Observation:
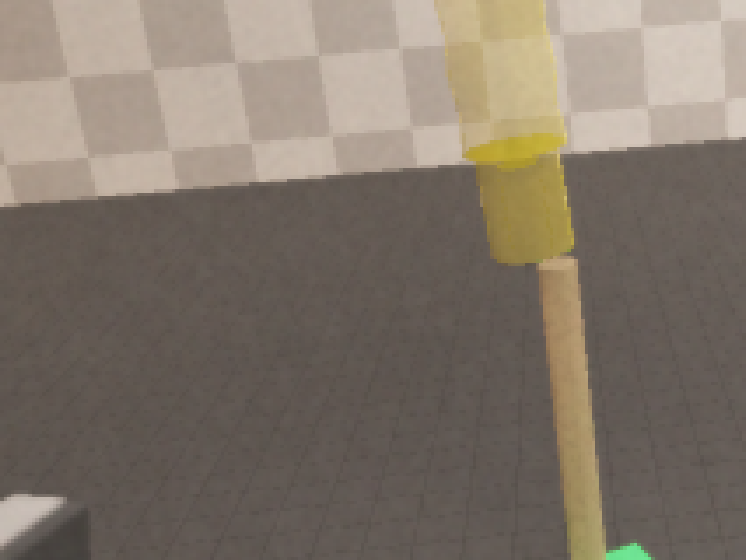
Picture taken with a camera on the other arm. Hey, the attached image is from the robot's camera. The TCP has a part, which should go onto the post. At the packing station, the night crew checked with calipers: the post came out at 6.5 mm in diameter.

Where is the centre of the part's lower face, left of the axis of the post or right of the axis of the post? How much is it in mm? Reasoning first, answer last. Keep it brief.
Bottom at (533, 250), post at (557, 263)
Gap along the axis ≈ 2.7 mm
Pushed straight on, it lands at (535, 266)
Its miss has a component of 22.0 px left
Scale that way ≈ 6.04 px/mm
Offset = 22.0 / 6.04 = 3.6 mm
Answer: left, 3.6 mm

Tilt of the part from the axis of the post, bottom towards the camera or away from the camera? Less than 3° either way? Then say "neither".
neither

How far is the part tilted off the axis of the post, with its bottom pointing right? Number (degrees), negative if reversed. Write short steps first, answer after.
Bottom at (533, 250)
30 mm back along its center line: (502, 71)
If it were straight, that would be at (513, 69)
The difference has a component of 11.0 px left
At about 6.4 px/mm, that's 11.0 / 6.4 = 1.7 mm
Its top leans asin(1.7 / 30) = 3° that way, so its bottom points right
Answer: 3
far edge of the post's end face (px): (556, 257)
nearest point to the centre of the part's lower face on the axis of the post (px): (555, 247)
